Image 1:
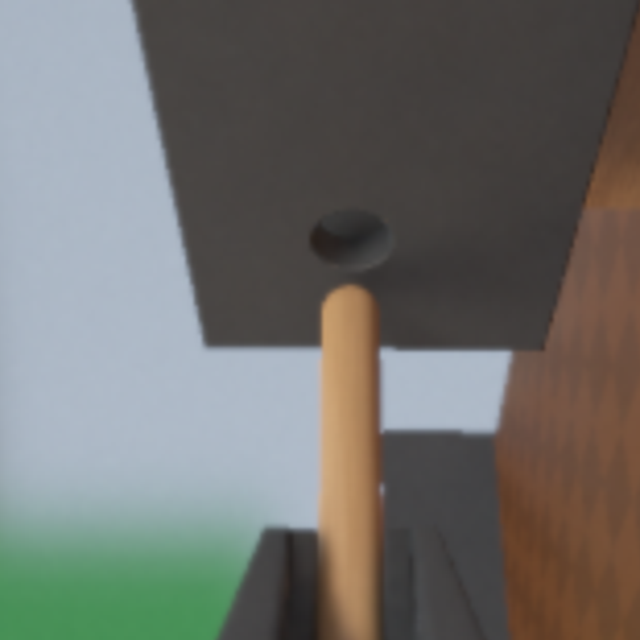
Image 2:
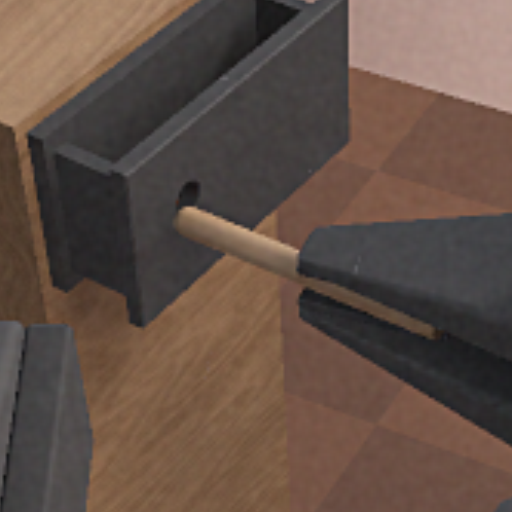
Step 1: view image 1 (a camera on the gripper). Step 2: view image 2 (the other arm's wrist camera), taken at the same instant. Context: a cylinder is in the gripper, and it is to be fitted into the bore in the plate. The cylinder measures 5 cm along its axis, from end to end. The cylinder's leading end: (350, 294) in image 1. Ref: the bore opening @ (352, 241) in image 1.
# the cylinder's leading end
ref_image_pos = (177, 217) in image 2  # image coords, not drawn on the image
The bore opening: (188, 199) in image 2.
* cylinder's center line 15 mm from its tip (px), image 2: (253, 248)
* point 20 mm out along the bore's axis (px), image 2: (287, 242)
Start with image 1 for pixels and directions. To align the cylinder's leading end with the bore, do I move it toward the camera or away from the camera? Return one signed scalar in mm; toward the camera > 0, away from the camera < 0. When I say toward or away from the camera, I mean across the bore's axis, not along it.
+4.7
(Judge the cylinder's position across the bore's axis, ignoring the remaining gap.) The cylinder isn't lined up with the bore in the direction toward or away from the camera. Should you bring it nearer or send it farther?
Nearer
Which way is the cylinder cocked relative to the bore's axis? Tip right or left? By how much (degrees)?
0 degrees
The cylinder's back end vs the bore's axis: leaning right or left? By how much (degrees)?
0 degrees
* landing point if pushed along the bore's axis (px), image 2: (170, 214)
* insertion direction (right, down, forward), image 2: [-0.83, -0.41, 0.37]
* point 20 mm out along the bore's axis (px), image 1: (349, 453)
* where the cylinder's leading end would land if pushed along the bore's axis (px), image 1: (351, 281)
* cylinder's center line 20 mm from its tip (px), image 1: (350, 496)
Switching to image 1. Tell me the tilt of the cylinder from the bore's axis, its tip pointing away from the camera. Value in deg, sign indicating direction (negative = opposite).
+2
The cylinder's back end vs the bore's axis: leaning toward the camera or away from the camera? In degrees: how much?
2 degrees toward
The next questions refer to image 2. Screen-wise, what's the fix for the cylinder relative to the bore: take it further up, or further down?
Take it further up on the screen.
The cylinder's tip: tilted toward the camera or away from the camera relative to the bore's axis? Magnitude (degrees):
2 degrees toward
